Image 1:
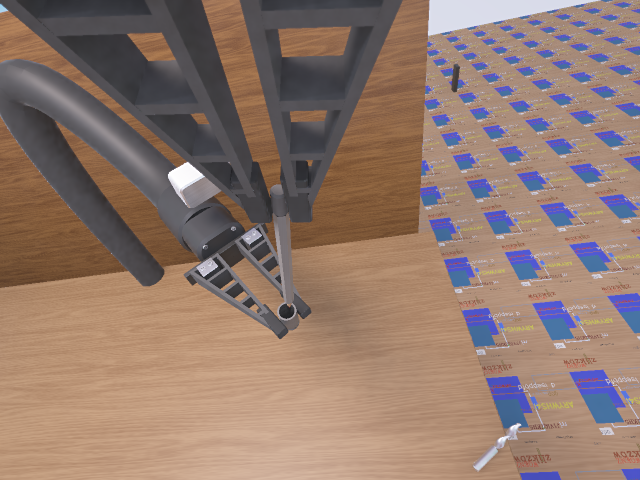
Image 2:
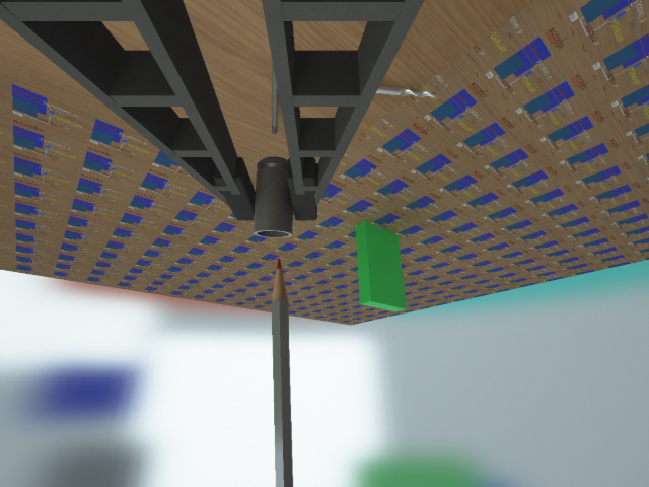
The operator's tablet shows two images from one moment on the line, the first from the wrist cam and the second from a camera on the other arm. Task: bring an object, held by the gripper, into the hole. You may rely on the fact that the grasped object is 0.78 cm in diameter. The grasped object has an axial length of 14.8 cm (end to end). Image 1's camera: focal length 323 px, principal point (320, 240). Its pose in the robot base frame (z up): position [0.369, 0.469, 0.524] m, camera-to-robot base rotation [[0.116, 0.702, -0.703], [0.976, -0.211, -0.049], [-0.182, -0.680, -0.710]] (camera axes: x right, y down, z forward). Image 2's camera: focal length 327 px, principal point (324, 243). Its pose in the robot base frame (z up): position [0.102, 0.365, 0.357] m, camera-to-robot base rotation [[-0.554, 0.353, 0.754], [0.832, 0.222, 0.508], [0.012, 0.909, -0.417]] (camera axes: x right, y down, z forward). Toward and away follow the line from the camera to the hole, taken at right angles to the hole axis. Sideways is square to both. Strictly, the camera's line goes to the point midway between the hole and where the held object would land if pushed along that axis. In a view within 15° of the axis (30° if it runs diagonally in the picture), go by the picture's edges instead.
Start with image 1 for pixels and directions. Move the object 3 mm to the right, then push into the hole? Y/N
No. That move goes the wrong way. Swing the object's back end 4 degrees to the left and 2 degrees further from the camera, pivoting on its leading end. Shift the object 3 mm to the left. Then slide it straight in.
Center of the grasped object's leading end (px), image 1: (289, 307)
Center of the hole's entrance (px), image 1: (286, 311)
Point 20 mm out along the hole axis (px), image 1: (283, 302)
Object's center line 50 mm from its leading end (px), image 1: (287, 282)
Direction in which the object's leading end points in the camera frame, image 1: [-0.05, 0.52, 0.86]
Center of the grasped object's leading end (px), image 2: (278, 258)
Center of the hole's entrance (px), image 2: (273, 234)
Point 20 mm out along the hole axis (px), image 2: (271, 282)
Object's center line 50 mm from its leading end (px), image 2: (282, 381)
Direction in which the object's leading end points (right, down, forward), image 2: [-0.04, -0.99, 0.11]
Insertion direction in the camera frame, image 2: [0.01, -0.99, 0.17]
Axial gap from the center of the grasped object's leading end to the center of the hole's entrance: 10 mm
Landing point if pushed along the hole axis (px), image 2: (279, 235)
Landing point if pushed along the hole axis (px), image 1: (290, 311)
